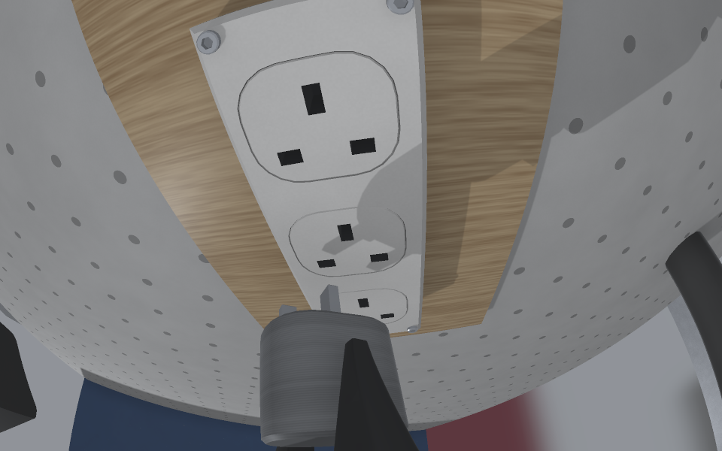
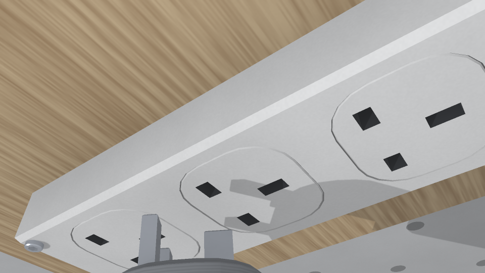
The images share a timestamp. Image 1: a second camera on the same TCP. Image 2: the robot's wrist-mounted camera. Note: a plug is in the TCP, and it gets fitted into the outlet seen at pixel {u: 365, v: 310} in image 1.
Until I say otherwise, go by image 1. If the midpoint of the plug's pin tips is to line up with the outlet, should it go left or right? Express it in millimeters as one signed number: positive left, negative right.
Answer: -19.7
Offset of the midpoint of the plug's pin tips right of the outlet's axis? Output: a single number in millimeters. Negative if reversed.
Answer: -19.7
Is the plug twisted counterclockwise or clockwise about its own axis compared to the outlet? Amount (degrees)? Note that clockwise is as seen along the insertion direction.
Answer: 35.2° clockwise
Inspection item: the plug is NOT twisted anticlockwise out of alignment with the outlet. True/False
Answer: True
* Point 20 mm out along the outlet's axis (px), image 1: [367, 345]
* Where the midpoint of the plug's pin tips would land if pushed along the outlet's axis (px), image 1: [322, 268]
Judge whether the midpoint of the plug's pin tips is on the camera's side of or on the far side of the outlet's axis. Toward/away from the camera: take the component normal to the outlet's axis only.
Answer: Camera's side
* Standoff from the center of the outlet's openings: 15.4 mm
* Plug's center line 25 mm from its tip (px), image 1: [326, 358]
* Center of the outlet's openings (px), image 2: [137, 243]
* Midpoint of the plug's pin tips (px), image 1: [321, 300]
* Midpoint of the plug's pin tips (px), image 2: [192, 234]
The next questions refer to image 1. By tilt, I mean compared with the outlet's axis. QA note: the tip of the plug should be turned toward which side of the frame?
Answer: Right
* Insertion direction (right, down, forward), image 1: [-0.04, -0.71, 0.70]
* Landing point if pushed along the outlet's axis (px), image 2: [195, 190]
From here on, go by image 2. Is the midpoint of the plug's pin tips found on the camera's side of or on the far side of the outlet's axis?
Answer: Camera's side
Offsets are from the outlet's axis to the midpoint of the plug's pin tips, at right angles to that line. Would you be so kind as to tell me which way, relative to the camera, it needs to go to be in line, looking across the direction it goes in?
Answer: Away from the camera
